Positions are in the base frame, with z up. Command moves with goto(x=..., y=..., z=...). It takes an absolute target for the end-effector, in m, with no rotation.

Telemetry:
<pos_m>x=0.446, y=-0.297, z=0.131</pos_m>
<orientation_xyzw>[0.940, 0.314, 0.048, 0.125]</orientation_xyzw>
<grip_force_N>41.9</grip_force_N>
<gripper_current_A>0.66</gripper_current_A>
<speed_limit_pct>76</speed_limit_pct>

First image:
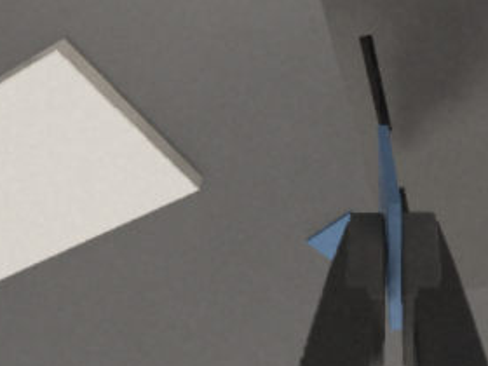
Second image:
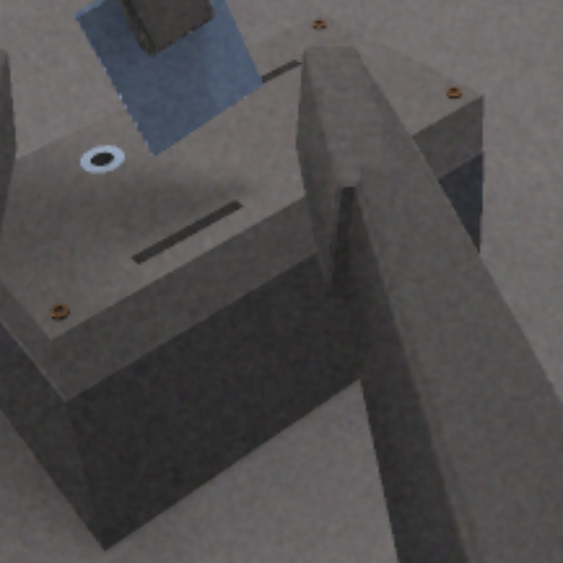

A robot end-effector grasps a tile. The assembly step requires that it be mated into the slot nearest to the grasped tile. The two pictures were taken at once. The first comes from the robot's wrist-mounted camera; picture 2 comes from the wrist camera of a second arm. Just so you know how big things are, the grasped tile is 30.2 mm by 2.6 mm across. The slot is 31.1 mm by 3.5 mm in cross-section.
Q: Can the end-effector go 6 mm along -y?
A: goto(x=0.446, y=-0.303, z=0.131)
